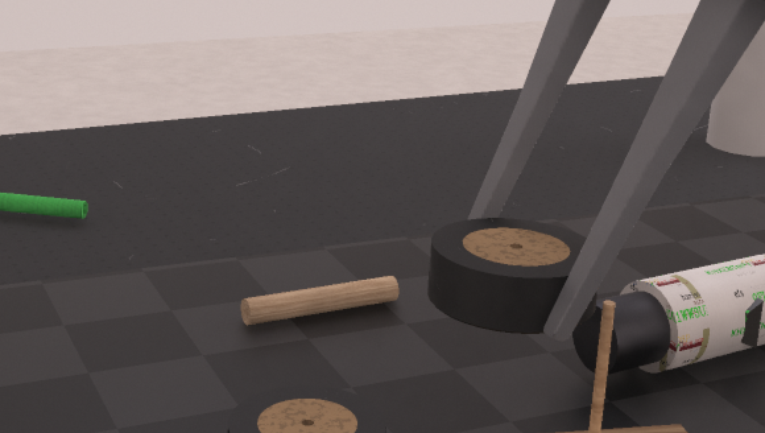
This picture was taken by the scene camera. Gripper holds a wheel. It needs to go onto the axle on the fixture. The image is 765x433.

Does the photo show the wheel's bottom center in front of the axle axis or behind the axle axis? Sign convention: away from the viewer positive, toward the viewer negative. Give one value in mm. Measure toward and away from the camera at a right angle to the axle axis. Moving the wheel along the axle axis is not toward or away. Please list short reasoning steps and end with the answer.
Bottom at (511, 299), axle at (609, 302)
Gap along the axis ≈ 2.7 mm
Pushed straight on, it lands at (510, 308)
Its miss has a component of 16.7 px toward the viewer
Scale that way ≈ 1.33 px/mm
Offset = 16.7 / 1.33 = 12.6 mm
Final answer: -12.6
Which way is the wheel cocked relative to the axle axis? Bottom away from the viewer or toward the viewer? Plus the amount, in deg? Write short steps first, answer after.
If it were straight, the wheel would be seen about 67° from end-on
It's seen about 68° from end-on
Its rear end leans 68 - 67 = 1° away from the viewer, so its bottom points toward the viewer
Final answer: toward, 1°
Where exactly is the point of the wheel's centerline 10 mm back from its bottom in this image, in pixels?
(514, 268)
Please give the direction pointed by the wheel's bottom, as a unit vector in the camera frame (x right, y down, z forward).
[-0.08, 0.96, 0.26]
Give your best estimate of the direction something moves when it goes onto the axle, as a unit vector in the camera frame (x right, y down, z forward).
[-0.07, 0.96, 0.28]
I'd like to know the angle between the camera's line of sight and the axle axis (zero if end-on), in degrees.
67°
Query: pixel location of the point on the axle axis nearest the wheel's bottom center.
(610, 294)
